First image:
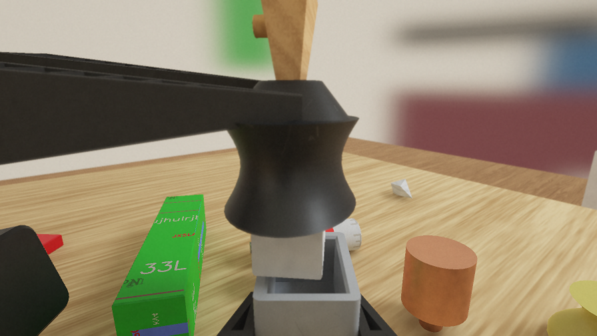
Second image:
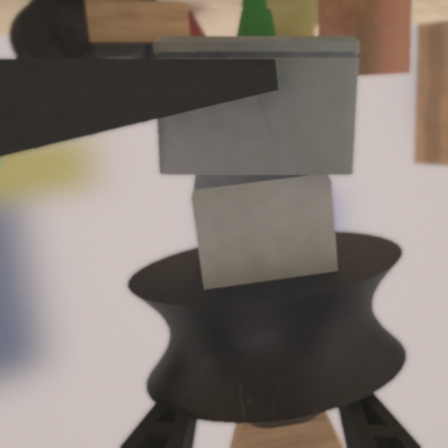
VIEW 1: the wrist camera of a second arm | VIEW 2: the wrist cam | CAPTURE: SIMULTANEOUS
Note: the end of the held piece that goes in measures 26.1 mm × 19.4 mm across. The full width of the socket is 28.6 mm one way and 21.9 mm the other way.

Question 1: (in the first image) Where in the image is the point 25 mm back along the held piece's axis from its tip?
[292, 179]

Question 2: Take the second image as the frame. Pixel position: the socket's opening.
[256, 162]

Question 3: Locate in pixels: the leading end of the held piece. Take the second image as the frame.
[255, 173]

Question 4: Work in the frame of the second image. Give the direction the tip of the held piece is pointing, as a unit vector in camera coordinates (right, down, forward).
[-0.11, -0.97, -0.23]

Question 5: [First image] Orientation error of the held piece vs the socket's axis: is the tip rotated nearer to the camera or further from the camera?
nearer

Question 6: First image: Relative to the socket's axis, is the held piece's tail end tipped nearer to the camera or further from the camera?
further

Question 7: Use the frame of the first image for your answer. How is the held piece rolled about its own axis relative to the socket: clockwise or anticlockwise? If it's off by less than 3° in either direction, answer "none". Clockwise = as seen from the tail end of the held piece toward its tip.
clockwise

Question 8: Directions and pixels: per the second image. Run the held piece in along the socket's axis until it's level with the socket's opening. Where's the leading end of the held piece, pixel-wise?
[255, 165]

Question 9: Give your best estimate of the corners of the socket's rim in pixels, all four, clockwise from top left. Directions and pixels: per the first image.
[274, 236], [335, 236], [346, 291], [266, 291]

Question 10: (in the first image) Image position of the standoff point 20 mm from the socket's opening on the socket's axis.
[306, 202]

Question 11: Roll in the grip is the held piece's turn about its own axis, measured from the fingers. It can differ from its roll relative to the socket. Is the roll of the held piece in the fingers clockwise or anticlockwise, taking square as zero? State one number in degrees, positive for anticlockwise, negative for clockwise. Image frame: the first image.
-6

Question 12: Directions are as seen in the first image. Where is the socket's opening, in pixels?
[305, 260]

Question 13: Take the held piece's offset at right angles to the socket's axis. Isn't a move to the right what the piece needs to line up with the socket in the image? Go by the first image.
Yes

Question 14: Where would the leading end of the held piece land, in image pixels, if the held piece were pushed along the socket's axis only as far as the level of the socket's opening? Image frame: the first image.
[292, 260]

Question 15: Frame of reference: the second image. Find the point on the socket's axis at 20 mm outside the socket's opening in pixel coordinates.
[256, 251]

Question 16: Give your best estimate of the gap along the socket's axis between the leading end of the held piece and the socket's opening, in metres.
0.0016

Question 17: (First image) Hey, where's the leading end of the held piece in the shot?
[292, 256]
